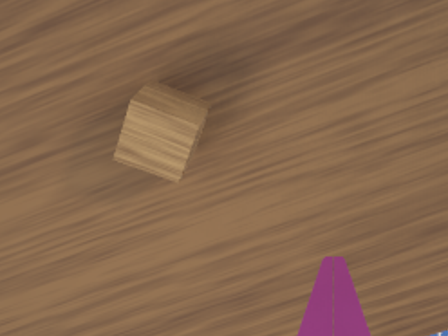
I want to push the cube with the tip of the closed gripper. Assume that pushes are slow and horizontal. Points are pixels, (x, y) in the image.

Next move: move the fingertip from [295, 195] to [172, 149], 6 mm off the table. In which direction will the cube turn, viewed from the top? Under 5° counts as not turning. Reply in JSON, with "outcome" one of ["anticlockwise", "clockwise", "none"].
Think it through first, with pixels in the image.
In the image, it goes mostly left.
The center of mass is at [164, 130]. Projected to the push's height, it's at [167, 125].
The push's line passes below the center of mass.
Pushing left, below the center of mass, turns it clockwise.
Answer: {"outcome": "clockwise"}
